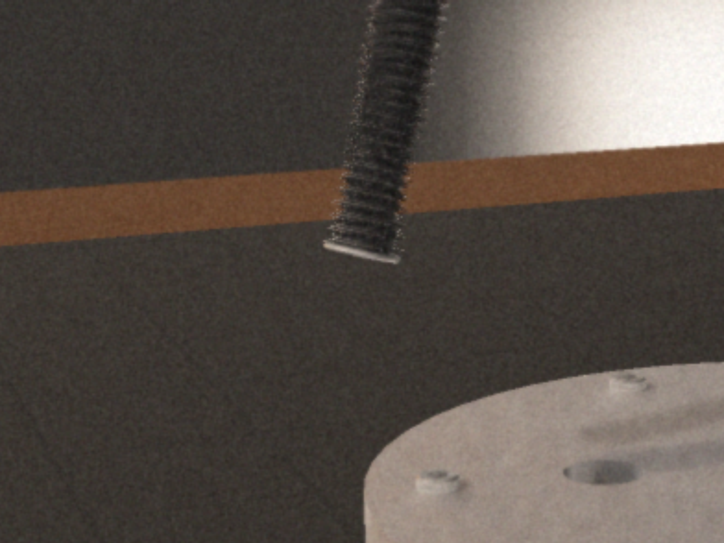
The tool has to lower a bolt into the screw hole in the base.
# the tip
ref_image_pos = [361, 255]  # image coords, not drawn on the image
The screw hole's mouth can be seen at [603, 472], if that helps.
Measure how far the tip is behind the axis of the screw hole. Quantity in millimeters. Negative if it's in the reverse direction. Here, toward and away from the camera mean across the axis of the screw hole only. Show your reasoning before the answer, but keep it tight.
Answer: Tip at [361, 255], screw hole at [603, 472]
Gap along the axis ≈ 24.3 mm
Pushed straight in, it lands at [370, 487]
Its miss has a component of 10.2 px toward the viewer
Scale that way ≈ 2.97 px/mm
Offset = 10.2 / 2.97 = 3.4 mm
So: -3.4

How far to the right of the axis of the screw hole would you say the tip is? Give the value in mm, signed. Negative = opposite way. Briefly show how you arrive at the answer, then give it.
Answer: Tip at [361, 255], screw hole at [603, 472]
Gap along the axis ≈ 24.3 mm
Pushed straight in, it lands at [370, 487]
Its miss has a component of 233.6 px to the left
Scale that way ≈ 9.62 px/mm
Offset = 233.6 / 9.62 = 24.3 mm
So: -24.3

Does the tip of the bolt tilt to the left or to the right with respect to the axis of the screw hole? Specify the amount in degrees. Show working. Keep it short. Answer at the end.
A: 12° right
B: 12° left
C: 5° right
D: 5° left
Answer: Tip at [361, 255]
20 mm back along its center line: [399, 55]
If it were straight, that would be at [353, 52]
The difference has a component of 43.7 px to the right
At about 10.29 px/mm, that's 43.7 / 10.29 = 4.2 mm
Its back end leans asin(4.2 / 20) = 12° that way, so its tip points to the left
So: B

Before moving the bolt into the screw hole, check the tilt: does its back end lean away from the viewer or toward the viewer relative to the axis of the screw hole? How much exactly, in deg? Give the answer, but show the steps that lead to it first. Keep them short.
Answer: If it were straight, the bolt would be seen about 78° from end-on
It's seen about 88° from end-on
Its back end leans 88 - 78 = 10° away from the viewer, so its tip points toward the viewer
So: 10° away

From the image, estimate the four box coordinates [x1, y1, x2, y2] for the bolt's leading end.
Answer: [323, 248, 399, 263]

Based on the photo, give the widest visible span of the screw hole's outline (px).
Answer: 81

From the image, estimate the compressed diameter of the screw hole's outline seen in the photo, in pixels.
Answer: 25

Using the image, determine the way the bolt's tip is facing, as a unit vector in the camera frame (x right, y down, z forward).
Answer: [-0.20, 0.97, 0.11]
